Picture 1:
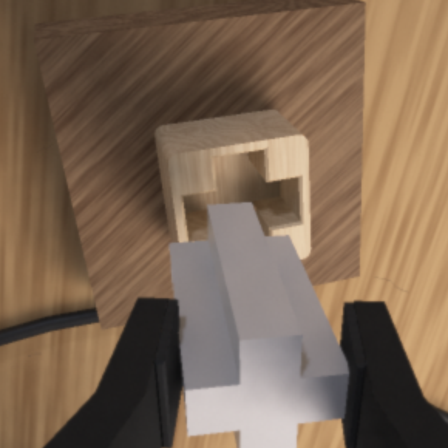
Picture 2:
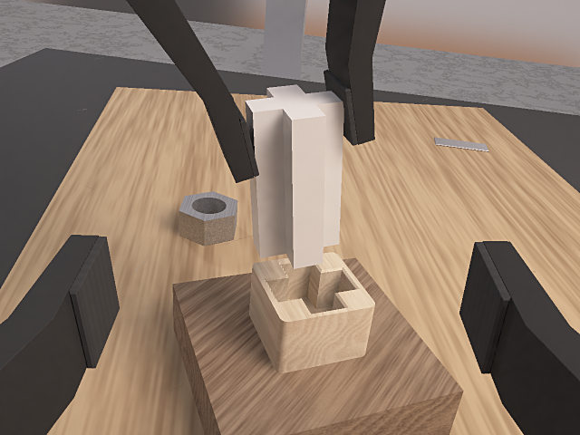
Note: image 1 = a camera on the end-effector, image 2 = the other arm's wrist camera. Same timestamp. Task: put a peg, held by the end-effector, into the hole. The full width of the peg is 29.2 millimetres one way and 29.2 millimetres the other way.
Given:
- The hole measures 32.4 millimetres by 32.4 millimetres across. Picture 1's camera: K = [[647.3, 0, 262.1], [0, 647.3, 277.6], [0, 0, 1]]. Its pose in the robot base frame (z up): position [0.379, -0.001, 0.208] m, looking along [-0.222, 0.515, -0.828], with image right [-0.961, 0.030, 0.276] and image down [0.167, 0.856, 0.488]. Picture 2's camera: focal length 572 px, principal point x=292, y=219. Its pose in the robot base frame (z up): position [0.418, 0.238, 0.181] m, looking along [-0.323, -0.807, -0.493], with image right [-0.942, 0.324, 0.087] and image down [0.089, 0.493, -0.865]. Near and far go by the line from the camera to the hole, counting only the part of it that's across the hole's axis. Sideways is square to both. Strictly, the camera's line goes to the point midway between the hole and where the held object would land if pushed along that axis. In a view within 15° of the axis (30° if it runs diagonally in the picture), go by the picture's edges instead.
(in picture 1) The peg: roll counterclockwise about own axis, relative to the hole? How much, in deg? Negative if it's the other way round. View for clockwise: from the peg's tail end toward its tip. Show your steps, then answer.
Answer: Across its tip, its midline runs from x=170, y=262 to x=288, y=253
Matched to the hole, that would run from x=170, y=266 to x=288, y=249
So it's rolled about 4° clockwise
So: -4
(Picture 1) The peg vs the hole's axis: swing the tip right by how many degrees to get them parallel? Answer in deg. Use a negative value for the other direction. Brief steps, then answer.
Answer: Tip at x=230, y=257
50 mm back along its center line: x=266, y=391
If it were straight, that would be at x=294, y=385
The difference has a component of 27.8 px left
At about 5.53 px/mm, that's 27.8 / 5.53 = 5.0 mm
Its tail end leans asin(5.0 / 50) = 6° that way, so its tip points right
So: -6
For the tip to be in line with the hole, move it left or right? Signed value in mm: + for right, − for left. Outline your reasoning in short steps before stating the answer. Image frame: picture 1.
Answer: Tip at x=230, y=257, hole at x=244, y=210
Gap along the axis ≈ 21.0 mm
Pushed straight in, it lands at x=212, y=222
Its miss has a component of 34.0 px left
Scale that way ≈ 3.66 px/mm
Offset = 34.0 / 3.66 = 9.3 mm
So: 9.3
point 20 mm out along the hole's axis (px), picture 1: x=264, y=242
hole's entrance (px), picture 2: x=311, y=283
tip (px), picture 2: x=296, y=243
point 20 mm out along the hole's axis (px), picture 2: x=317, y=240
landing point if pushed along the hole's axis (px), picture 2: x=291, y=290
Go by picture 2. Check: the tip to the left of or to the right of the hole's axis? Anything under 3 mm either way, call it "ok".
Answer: left
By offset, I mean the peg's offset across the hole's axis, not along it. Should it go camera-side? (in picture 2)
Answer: No.
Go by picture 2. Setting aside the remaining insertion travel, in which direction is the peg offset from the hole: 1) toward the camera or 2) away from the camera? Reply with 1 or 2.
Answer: 1
